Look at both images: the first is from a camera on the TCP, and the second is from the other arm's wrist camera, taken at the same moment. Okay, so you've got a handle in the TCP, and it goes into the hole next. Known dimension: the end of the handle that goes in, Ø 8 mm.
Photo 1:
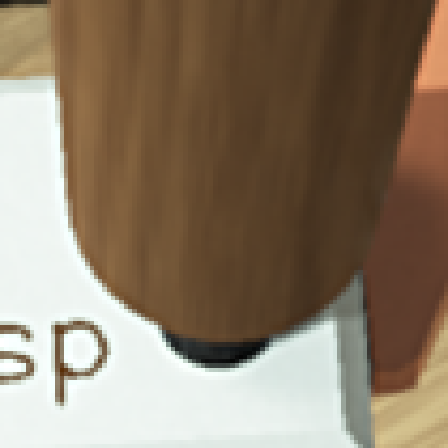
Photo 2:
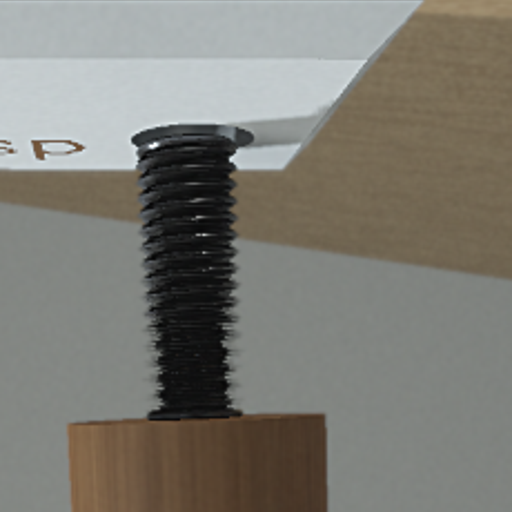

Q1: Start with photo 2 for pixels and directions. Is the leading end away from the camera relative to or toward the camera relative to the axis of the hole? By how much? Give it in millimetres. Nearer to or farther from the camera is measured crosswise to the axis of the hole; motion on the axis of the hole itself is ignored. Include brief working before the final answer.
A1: Photo 2: leading end at (185, 145), hole at (192, 139)
Photo 1: leading end at (212, 314), hole at (218, 310)
Let g be the gap along the axis, d the offset away from photo 2's camera, and s the offset to the right in photo 2
s ≈ -0.5 mm
In photo 2 it looks 0.4 mm out along the axis: 0.97 g + 0.24 d = 0.4
In photo 1 it looks -0.3 mm out along the axis: 0.37 g - 0.92 d + 0.1 s = -0.3
Solving: g = 0.3 mm, d = 0.4 mm
=> 0.4 mm away

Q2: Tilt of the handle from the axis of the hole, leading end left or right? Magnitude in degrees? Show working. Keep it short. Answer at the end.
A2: Leading end at (185, 145)
20 mm back along its center line: (194, 404)
If it were straight, that would be at (181, 404)
The difference has a component of 12.5 px right
At about 12.75 px/mm, that's 12.5 / 12.75 = 1.0 mm
Its tail end leans asin(1.0 / 20) = 3° that way, so its leading end points left
=> 3 degrees left
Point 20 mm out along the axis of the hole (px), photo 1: (214, 197)
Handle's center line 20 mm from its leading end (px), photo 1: (222, 201)
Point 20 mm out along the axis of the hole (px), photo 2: (188, 400)
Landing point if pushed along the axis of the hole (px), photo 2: (185, 141)
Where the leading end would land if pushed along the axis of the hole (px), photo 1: (212, 316)
